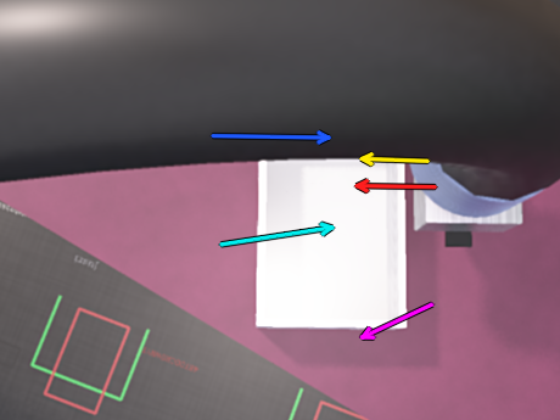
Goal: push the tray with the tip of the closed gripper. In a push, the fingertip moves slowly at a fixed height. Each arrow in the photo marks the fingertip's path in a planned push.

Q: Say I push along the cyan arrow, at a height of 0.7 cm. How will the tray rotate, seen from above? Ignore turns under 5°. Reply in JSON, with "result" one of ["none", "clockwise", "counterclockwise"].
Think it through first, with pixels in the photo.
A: The push goes from [221, 244] to [331, 227].
In the photo, it goes mostly right.
The center of mass is at [327, 225].
The push's line passes through the center of mass.
Pushing right, through the center of mass, slides it with almost no turn.
Answer: {"result": "none"}
